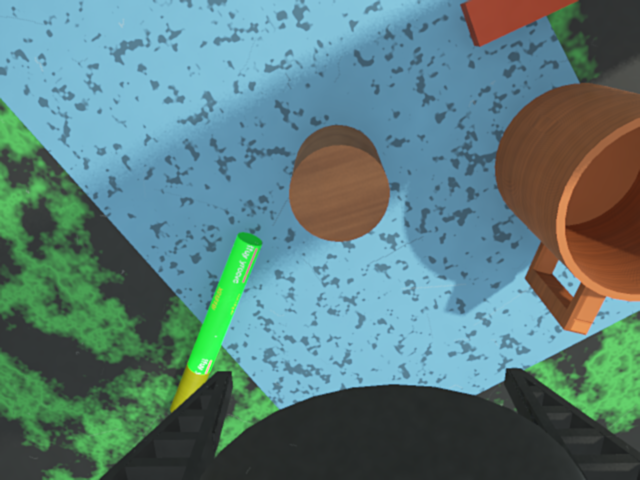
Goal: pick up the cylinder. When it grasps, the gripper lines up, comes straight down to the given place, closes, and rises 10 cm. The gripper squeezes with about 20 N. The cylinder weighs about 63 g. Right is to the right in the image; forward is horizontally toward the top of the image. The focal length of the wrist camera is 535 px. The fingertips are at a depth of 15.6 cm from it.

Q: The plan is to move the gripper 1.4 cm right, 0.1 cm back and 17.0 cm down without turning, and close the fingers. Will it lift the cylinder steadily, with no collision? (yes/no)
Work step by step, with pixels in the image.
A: Open fingertips: [304, 200] and [439, 198]
Their height above the table: 0.7 cm
Way in: a finger hits the cylinder at [299, 223].
Answer: no

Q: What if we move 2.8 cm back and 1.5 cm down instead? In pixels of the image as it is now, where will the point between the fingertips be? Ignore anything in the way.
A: [362, 417]
